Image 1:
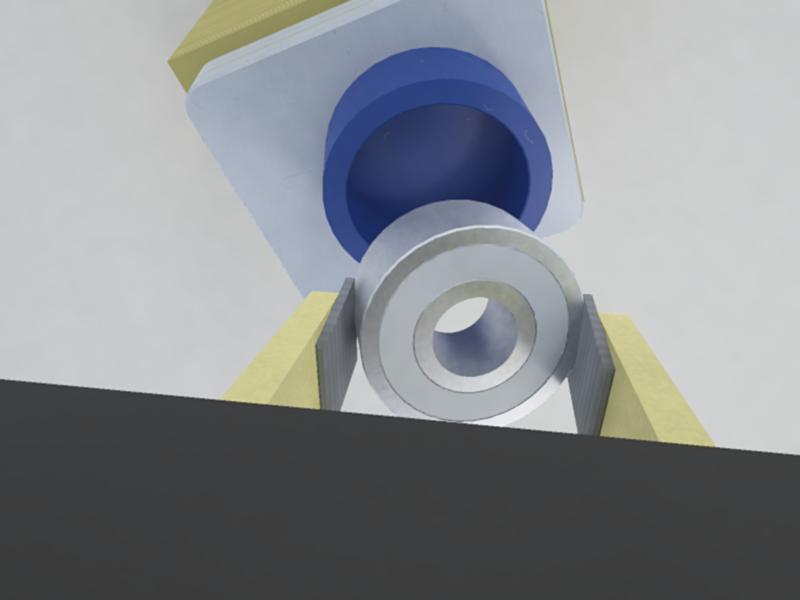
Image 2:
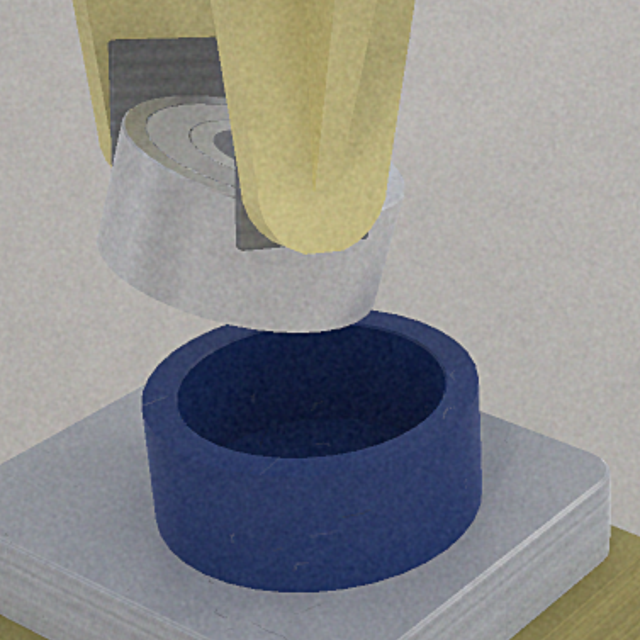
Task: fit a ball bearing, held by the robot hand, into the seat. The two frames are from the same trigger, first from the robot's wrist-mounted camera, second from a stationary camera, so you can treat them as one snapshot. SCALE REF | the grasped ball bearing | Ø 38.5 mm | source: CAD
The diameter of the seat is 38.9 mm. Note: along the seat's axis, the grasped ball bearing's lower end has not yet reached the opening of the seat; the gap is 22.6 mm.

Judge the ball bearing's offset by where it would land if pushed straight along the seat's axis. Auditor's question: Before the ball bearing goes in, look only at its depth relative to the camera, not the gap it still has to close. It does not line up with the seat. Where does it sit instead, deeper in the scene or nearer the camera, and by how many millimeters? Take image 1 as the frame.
Deeper in the scene, 9.7 mm
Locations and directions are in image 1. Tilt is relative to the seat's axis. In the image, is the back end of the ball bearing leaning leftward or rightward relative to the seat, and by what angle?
Rightward, 8°
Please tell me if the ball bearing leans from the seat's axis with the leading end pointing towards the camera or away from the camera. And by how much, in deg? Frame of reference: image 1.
away, 15°
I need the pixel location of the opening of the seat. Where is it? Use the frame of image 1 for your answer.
(438, 195)
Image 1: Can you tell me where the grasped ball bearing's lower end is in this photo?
(451, 298)
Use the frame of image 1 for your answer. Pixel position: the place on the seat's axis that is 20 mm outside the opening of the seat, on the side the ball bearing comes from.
(450, 248)
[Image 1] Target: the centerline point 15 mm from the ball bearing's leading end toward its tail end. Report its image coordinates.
(471, 332)
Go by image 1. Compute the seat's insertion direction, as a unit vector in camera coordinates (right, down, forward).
[-0.06, -0.64, 0.77]
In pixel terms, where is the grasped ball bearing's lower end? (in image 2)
(239, 266)
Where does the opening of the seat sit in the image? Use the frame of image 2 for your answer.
(312, 385)
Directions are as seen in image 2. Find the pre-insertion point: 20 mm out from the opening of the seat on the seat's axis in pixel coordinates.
(302, 264)
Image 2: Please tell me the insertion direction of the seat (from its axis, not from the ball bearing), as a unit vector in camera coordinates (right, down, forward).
[-0.02, 0.88, 0.48]
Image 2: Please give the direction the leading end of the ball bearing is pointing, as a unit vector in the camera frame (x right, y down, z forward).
[-0.30, 0.88, 0.37]
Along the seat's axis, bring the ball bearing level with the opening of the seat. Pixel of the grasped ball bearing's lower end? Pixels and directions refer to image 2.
(252, 406)
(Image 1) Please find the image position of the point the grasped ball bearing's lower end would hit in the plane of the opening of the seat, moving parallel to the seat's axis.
(438, 234)
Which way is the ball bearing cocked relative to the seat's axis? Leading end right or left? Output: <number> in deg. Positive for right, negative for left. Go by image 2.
-17
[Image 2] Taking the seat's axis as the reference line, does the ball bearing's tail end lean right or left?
right
